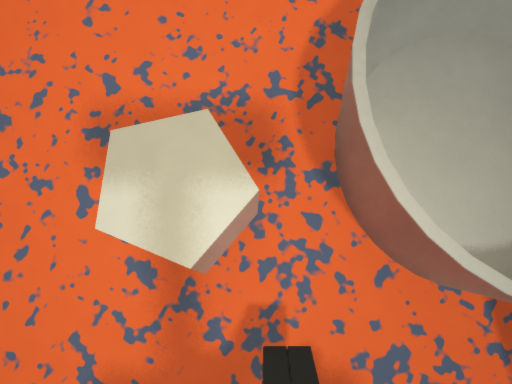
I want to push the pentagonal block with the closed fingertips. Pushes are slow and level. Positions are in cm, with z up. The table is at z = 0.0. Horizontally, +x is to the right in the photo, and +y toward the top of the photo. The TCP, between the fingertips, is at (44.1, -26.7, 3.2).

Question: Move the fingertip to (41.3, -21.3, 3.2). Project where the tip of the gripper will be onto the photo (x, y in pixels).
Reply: (197, 184)

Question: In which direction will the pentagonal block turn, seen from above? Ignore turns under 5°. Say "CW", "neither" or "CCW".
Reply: CCW
